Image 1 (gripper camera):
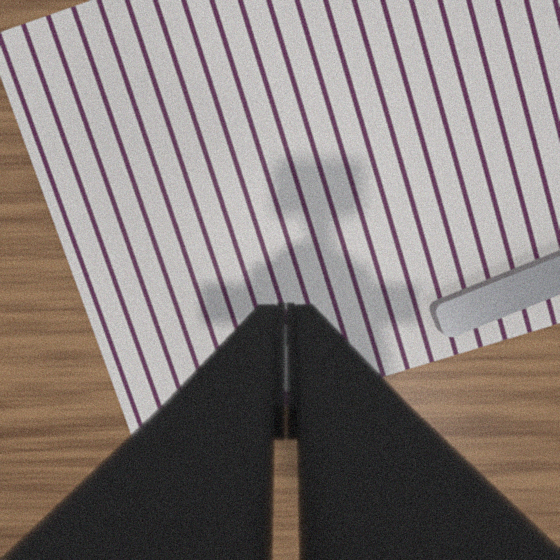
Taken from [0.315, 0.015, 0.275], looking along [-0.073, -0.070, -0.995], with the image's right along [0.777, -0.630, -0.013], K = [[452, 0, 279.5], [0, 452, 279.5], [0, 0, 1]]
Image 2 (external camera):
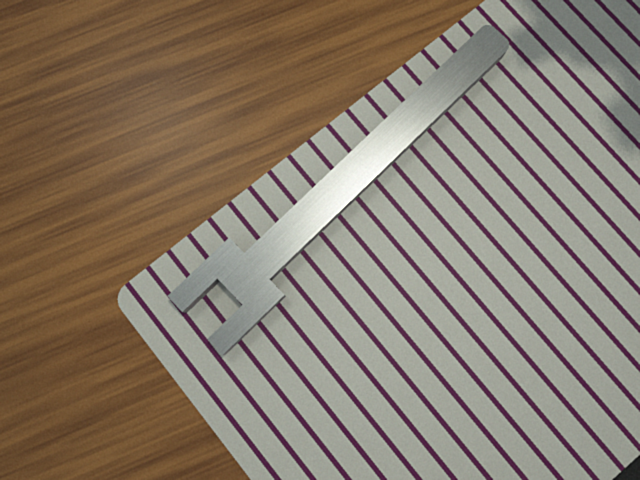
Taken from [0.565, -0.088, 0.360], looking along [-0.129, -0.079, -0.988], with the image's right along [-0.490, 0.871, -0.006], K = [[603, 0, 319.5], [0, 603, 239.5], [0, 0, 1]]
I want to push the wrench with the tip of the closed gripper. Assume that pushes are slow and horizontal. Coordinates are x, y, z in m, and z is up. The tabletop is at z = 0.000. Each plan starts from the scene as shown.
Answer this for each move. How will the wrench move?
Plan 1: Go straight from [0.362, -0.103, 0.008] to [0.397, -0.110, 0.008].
It slides along with almost no turn.
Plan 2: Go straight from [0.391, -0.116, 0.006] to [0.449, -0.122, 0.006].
It slides along with almost no turn.
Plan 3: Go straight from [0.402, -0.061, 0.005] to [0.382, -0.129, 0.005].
It slides, and turns counterclockwise by about 20° (seen from above).
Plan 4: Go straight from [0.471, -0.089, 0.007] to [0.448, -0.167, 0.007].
It slides, and turns counterclockwise by about 35° (seen from above).
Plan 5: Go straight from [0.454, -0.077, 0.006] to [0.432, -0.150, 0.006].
It slides, and turns counterclockwise by about 30° (seen from above).
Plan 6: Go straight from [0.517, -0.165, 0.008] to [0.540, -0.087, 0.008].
It slides, and turns counterclockwise by about 25° (seen from above).
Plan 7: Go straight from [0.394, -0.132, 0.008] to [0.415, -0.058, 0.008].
It slides, and turns clockwise by about 20° (seen from above).
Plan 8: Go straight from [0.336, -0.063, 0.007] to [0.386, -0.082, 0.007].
It slides along with almost no turn.
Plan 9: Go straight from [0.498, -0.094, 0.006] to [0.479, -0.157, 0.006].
It slides, and turns clockwise by about 25° (seen from above).
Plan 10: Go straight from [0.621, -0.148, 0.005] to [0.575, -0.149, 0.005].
It slides along with almost no turn.
